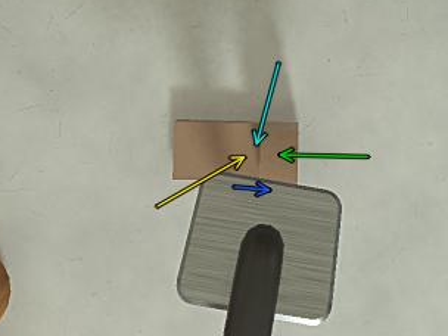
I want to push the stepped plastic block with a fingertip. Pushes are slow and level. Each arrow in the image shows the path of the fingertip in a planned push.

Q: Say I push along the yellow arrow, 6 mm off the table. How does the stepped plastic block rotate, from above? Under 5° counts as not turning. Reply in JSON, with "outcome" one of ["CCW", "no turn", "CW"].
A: {"outcome": "CW"}
